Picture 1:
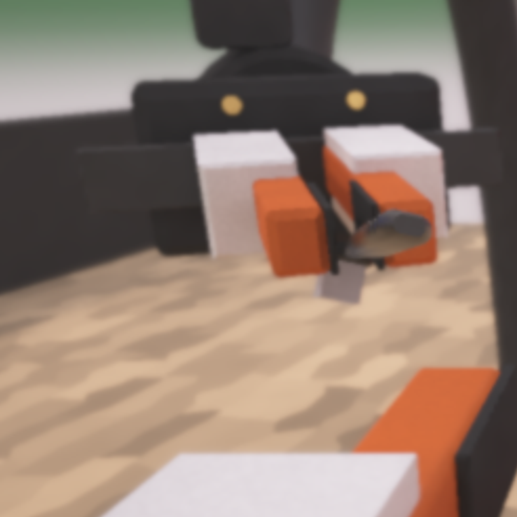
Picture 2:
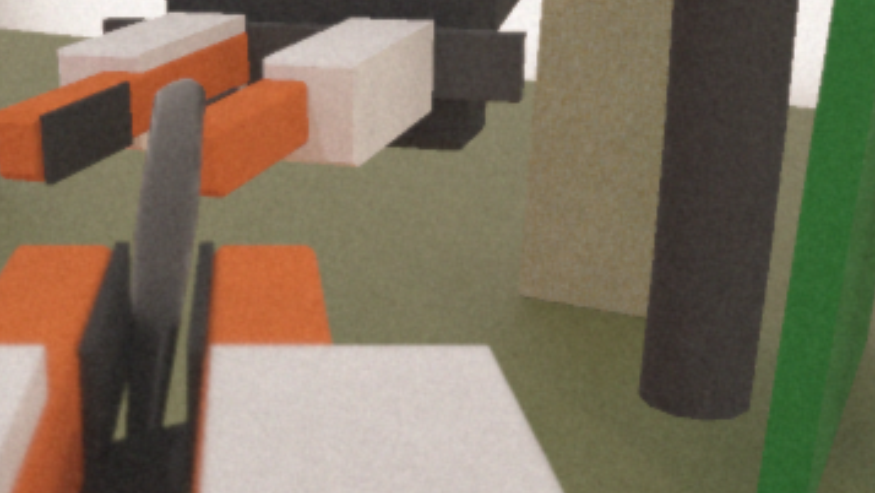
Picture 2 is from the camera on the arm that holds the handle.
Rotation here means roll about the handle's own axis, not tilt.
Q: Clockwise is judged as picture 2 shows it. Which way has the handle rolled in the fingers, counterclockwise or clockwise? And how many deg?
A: Counterclockwise, 18°
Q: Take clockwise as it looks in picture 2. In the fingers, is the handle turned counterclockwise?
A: Yes
